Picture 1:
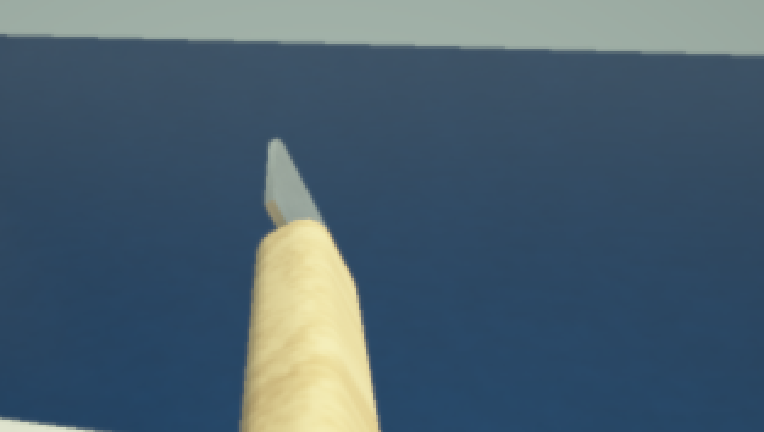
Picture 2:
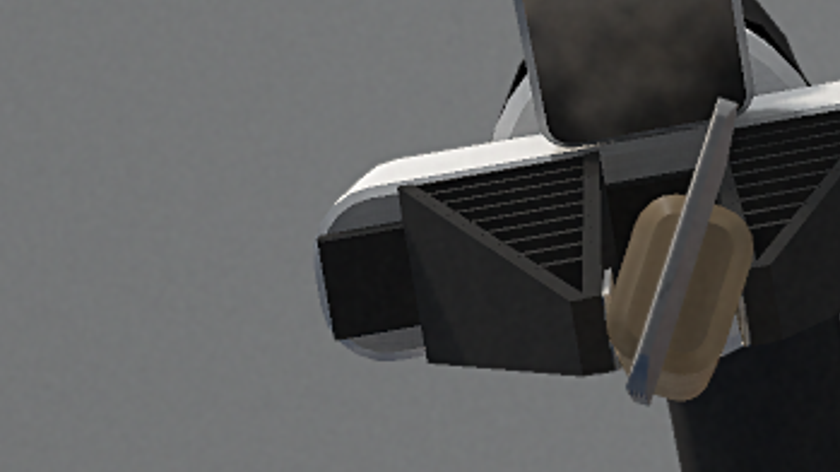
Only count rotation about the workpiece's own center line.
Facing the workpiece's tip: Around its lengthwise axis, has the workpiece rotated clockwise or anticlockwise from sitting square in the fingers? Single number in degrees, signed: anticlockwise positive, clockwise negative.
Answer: -28
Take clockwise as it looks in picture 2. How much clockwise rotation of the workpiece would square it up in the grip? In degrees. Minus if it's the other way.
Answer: -28
